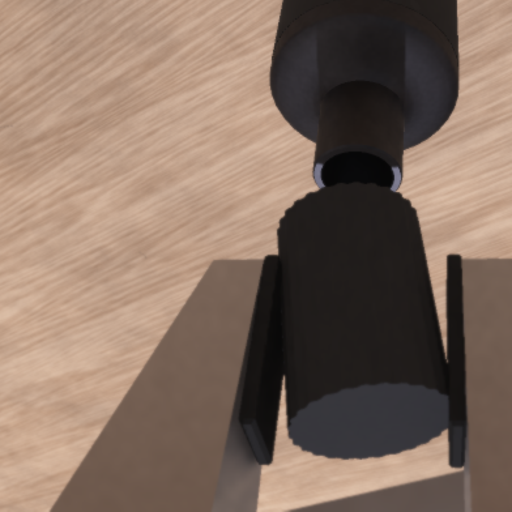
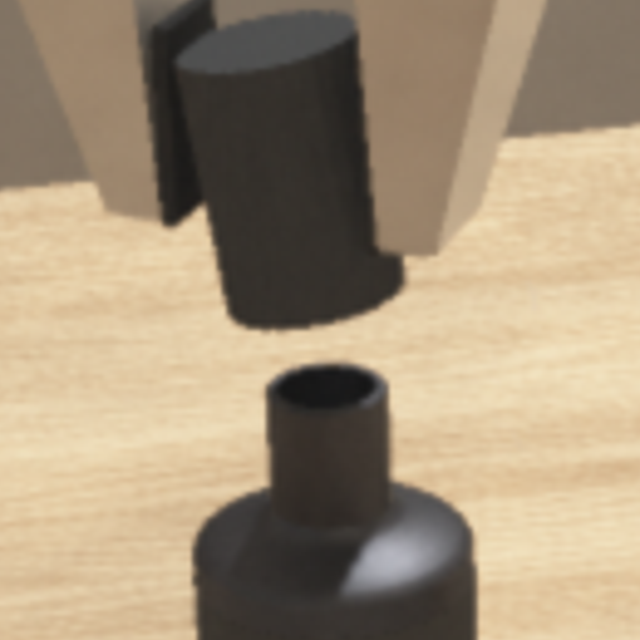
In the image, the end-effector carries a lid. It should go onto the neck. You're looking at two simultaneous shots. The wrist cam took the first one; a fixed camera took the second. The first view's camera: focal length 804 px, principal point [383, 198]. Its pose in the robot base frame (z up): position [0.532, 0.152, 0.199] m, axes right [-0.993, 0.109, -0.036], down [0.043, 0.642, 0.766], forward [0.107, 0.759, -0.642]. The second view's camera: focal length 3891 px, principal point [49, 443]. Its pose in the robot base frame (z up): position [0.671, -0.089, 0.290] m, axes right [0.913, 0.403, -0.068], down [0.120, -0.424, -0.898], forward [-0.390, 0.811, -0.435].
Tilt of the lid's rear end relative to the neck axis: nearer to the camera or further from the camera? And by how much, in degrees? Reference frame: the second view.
further, 4 degrees
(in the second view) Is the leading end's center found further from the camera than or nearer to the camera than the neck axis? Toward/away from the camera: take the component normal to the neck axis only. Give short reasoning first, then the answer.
The second view: leading end at [317, 296], neck at [326, 386]
The first view: leading end at [348, 229], neck at [357, 176]
Let g be the gap along the axis, d the offset away from the second view's camera, and s the offset to the right in the second view
s ≈ -0.6 mm
In the second view it looks 8.7 mm out along the axis: 0.9 g + 0.43 d = 8.7
In the first view it looks -0.6 mm across the axis (right is positive): 0.53 d - 0.85 s = -0.6
Solving: g = 10.7 mm, d = -2.1 mm
Answer: nearer
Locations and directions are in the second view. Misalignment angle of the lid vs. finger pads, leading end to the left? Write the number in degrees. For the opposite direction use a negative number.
-9
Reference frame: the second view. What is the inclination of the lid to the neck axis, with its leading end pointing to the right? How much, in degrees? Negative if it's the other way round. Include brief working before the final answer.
Leading end at [317, 296]
20 mm back along its center line: [277, 99]
If it were straight, that would be at [308, 100]
The difference has a component of 31.3 px to the left
At about 10.69 px/mm, that's 31.3 / 10.69 = 2.9 mm
Its rear end leans asin(2.9 / 20) = 8° that way, so its leading end points to the right
Answer: 8
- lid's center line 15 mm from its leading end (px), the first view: [361, 334]
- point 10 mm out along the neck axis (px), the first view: [352, 236]
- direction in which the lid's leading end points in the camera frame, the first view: [-0.13, -0.76, 0.64]
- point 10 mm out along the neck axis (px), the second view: [322, 292]
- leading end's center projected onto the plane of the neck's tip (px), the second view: [321, 396]
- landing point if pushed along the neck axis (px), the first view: [353, 166]
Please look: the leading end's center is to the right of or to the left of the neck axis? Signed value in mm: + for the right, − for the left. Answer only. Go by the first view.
-0.6
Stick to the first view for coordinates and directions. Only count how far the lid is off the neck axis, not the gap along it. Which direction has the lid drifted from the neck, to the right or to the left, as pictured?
It has drifted to the left.
